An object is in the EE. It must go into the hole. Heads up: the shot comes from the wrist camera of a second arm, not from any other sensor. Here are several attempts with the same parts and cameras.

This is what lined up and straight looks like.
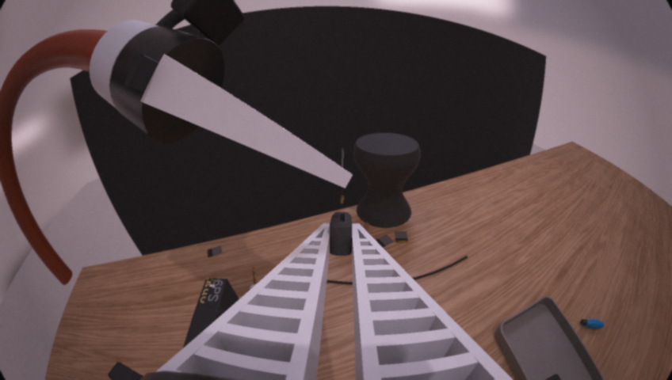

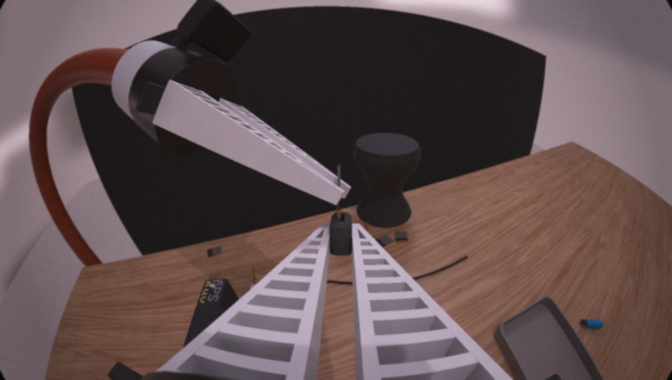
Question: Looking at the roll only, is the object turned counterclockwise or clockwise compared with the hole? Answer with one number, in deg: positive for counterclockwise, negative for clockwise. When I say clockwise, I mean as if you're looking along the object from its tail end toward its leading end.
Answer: 3
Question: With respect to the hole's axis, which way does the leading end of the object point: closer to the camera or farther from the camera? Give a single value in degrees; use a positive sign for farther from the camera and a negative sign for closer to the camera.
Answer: -4
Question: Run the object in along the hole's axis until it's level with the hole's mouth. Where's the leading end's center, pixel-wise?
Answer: [338, 216]
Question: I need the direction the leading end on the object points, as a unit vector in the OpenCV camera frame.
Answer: [-0.01, 1.00, 0.03]
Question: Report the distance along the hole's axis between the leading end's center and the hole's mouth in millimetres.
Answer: 0.8 mm

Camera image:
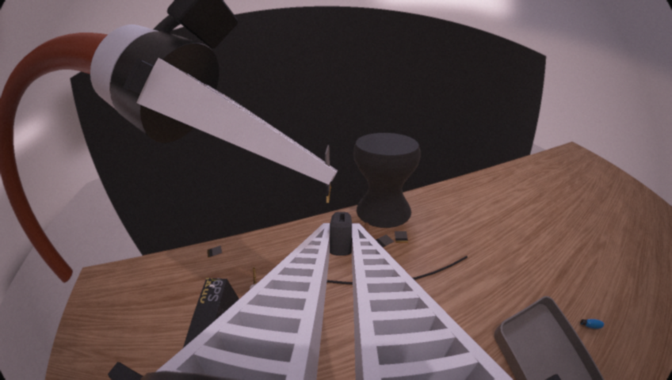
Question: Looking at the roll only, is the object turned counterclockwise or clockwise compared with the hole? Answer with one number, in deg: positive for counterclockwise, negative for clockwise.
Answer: 0
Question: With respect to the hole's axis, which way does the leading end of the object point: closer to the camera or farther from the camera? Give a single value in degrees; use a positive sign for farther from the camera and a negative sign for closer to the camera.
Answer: 18
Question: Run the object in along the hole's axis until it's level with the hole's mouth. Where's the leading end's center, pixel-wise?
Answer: [328, 213]
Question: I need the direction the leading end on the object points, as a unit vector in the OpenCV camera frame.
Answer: [0.02, 0.92, 0.39]
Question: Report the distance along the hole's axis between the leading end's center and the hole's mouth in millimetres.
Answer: 11.2 mm

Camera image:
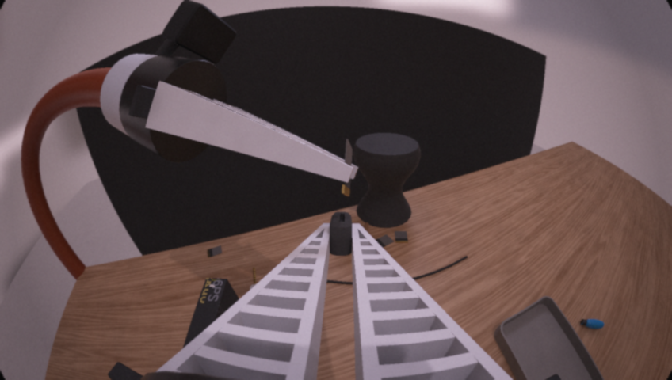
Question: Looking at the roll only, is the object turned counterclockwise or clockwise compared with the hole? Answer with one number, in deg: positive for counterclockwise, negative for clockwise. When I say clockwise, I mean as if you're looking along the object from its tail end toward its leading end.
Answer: -9
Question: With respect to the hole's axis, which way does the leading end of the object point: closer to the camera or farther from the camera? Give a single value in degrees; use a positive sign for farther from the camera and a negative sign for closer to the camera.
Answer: -11
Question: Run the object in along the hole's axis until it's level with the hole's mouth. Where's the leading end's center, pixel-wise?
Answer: [345, 218]
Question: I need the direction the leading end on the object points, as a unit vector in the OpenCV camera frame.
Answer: [-0.08, 0.99, -0.09]
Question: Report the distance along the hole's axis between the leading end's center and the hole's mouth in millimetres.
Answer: 13.0 mm
